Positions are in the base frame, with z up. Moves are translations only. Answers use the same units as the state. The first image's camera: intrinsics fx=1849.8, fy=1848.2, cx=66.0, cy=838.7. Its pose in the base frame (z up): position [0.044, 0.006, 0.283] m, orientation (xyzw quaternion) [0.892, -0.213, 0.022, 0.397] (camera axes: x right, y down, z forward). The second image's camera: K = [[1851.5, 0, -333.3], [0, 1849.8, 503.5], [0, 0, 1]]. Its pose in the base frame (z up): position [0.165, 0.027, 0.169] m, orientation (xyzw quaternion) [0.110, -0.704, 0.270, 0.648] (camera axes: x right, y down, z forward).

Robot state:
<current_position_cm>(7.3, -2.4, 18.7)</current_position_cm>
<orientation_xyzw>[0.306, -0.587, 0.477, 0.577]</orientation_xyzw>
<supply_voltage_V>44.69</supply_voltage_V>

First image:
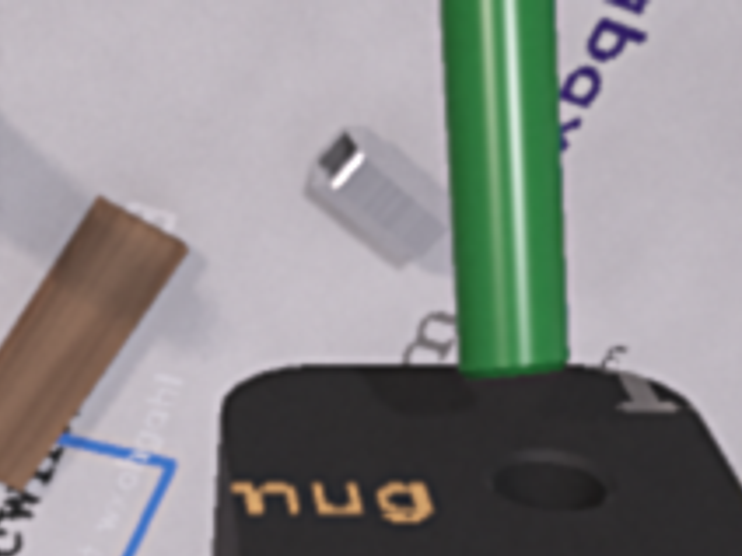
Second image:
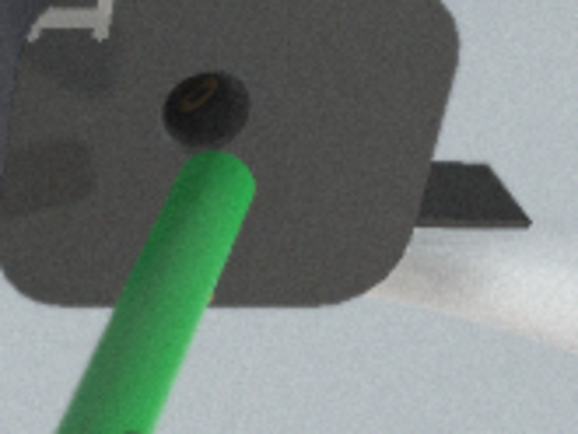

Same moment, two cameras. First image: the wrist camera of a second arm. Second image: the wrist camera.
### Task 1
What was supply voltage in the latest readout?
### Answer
44.69 V
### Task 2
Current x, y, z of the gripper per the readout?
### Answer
(7.3, -2.4, 18.7)
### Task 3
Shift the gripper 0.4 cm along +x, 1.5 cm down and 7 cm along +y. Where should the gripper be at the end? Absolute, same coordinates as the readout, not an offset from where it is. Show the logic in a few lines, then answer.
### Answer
Now at (7.3, -2.4, 18.7)
Move by (0.4, 7.0, -1.5)
x: 7.3 + 0.4 = 7.7
y: -2.4 + 7.0 = 4.6
z: 18.7 - 1.5 = 17.2
=> (7.7, 4.6, 17.2)
